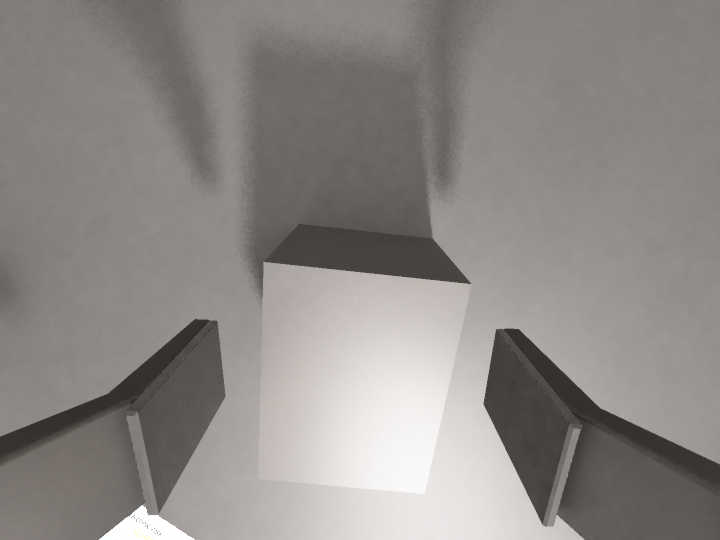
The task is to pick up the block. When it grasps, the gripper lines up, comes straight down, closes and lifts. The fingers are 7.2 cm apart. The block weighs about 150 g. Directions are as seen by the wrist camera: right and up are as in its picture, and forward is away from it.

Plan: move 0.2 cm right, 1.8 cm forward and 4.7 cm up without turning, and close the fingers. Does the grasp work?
No

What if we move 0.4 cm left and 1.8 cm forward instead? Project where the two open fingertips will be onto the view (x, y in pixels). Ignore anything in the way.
(231, 345) and (455, 351)

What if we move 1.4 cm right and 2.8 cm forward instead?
(294, 338) and (500, 345)

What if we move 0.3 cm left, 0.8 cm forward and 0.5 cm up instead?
(221, 333) and (467, 341)

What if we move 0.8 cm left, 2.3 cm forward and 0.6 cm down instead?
(225, 358) and (440, 364)

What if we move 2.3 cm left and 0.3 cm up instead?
(135, 346) and (402, 354)

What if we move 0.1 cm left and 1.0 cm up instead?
(219, 323) and (486, 331)

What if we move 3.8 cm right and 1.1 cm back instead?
(362, 369) and (662, 378)
